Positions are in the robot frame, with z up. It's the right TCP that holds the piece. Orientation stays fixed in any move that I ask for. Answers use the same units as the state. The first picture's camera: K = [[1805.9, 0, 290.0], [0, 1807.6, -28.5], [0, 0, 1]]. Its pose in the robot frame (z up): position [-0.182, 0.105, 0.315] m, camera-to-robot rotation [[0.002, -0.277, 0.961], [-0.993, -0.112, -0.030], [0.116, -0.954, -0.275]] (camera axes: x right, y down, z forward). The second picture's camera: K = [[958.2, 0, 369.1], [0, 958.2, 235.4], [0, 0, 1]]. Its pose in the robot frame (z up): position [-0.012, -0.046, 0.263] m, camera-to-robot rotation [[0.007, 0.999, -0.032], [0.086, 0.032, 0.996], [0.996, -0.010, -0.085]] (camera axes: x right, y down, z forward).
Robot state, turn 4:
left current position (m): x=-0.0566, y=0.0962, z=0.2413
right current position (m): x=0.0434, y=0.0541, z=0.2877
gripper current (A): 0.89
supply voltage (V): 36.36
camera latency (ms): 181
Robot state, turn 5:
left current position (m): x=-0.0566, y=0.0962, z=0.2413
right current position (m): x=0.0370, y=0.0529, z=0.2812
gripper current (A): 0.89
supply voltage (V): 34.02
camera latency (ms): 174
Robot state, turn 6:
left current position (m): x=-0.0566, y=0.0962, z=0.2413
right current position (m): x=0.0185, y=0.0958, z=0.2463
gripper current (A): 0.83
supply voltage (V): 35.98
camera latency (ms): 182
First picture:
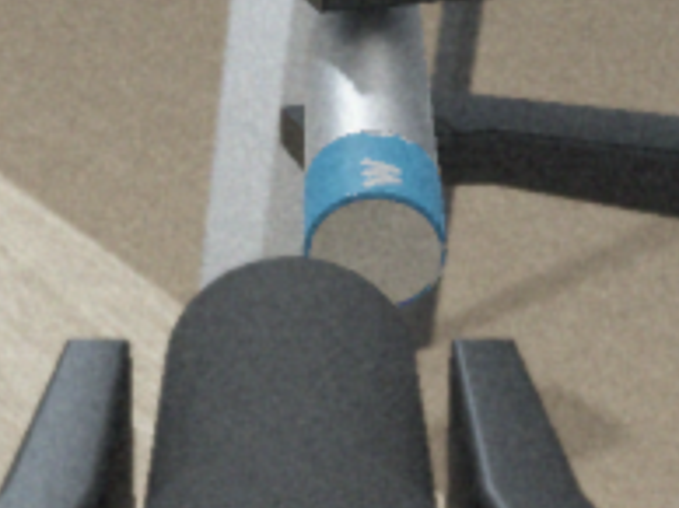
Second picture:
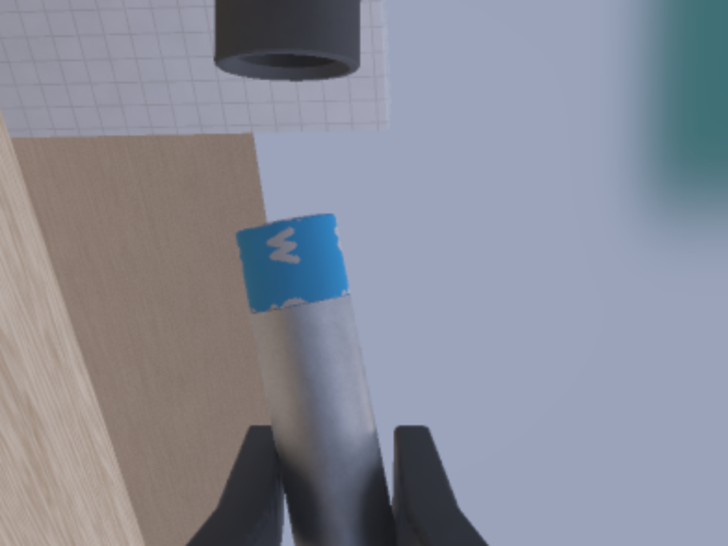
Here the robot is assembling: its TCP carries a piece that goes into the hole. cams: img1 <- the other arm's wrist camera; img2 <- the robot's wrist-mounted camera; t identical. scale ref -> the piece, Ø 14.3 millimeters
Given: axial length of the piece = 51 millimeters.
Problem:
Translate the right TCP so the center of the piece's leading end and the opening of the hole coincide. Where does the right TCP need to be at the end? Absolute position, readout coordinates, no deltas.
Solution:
x=-0.0052, y=0.1041, z=0.2453
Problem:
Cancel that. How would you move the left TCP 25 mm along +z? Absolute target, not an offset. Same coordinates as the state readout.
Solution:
x=-0.0566, y=0.0962, z=0.2663
